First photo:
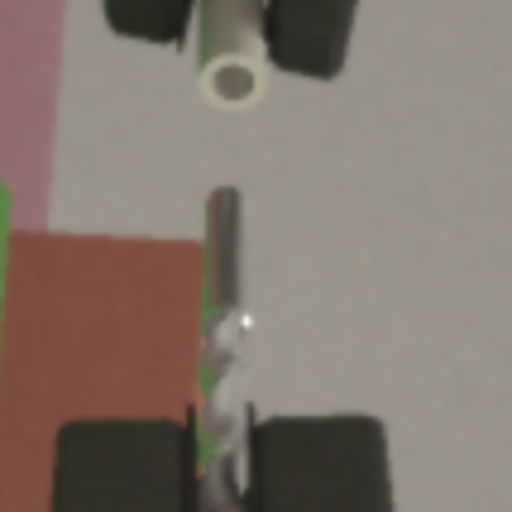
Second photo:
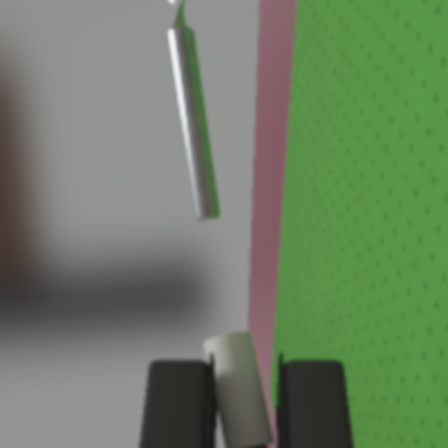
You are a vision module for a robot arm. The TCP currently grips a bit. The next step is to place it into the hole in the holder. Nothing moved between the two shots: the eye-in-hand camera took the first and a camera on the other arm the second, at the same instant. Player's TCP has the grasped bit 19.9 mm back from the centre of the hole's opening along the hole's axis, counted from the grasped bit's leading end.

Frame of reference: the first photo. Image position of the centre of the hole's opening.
[233, 83]
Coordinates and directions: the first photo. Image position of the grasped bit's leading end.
[226, 204]
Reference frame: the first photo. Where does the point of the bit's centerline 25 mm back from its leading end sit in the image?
[225, 309]
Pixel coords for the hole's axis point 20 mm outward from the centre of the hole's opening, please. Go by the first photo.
[236, 202]
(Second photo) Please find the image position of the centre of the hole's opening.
[227, 338]
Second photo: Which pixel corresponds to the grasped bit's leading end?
[207, 219]
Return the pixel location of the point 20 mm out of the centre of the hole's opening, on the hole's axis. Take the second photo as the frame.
[202, 218]
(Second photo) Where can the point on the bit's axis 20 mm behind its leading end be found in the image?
[188, 89]
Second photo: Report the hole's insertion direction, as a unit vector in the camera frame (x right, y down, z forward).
[0.21, 0.96, -0.18]
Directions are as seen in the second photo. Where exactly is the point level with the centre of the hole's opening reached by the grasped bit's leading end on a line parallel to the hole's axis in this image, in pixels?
[233, 338]
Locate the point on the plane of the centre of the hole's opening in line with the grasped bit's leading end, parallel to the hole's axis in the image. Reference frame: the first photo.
[224, 86]
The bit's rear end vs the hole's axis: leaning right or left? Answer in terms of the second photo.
right
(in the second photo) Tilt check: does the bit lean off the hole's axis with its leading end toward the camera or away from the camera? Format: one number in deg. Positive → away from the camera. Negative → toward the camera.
19
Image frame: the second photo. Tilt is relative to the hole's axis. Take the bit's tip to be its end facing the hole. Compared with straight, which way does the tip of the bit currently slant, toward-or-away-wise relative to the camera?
Away from the camera
